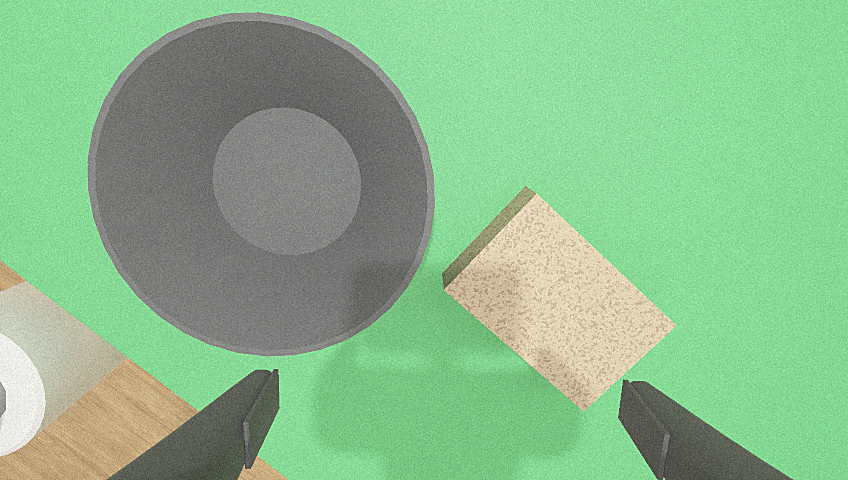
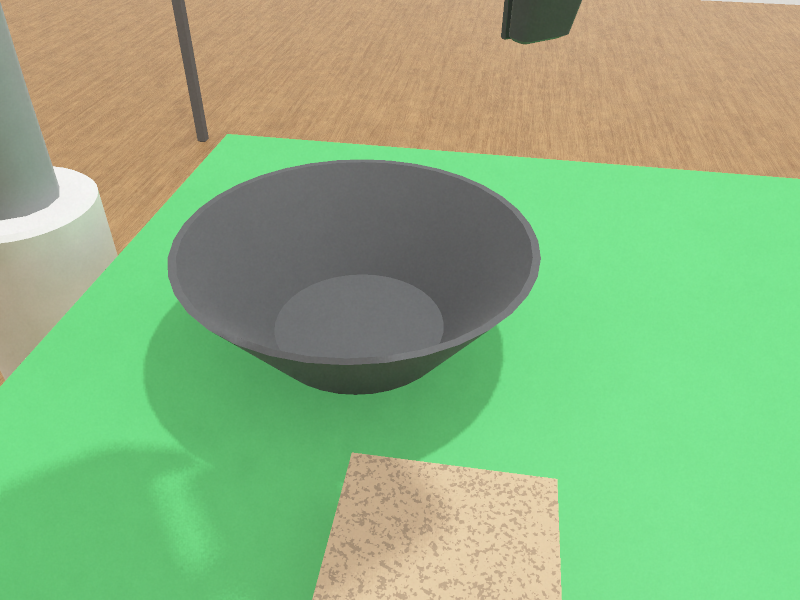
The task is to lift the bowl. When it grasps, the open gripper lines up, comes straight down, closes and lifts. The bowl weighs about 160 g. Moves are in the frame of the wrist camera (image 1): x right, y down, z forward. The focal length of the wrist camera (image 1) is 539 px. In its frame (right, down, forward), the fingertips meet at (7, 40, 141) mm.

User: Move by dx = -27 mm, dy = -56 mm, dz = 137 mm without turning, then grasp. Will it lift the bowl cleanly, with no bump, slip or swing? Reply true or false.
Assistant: false

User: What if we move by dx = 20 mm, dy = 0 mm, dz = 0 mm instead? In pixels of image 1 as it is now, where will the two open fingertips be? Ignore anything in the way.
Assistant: (356, 388) and (696, 398)

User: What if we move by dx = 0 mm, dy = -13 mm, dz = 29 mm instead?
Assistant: (304, 321) and (586, 329)

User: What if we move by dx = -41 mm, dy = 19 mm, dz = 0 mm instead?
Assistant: (122, 460) and (464, 469)
